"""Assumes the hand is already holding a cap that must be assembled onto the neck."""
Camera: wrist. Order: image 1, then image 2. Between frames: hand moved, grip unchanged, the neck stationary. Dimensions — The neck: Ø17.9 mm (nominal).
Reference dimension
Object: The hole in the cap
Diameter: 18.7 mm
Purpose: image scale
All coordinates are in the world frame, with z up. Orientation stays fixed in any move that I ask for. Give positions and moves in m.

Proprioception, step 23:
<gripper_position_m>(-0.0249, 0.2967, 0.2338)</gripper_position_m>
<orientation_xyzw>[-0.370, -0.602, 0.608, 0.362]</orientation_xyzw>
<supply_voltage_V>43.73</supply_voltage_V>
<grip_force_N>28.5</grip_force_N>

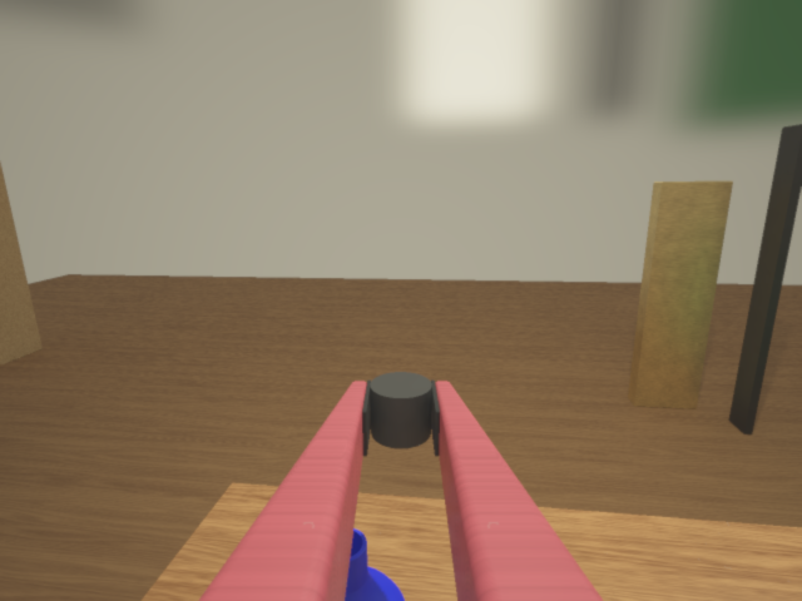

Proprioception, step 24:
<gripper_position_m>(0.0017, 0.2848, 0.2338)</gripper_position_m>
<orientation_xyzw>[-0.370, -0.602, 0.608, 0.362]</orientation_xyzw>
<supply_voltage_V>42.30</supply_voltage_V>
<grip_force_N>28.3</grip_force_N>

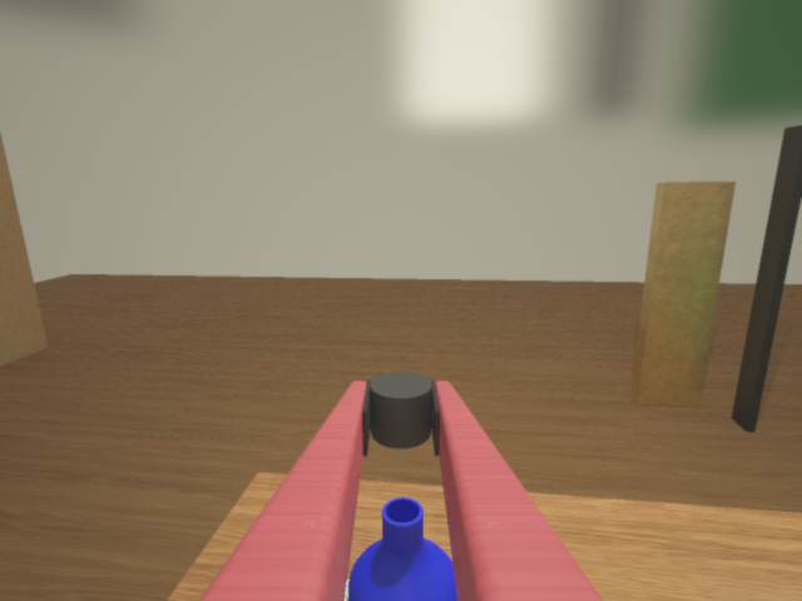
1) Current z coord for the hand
0.2338
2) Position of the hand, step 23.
(-0.0249, 0.2967, 0.2338)
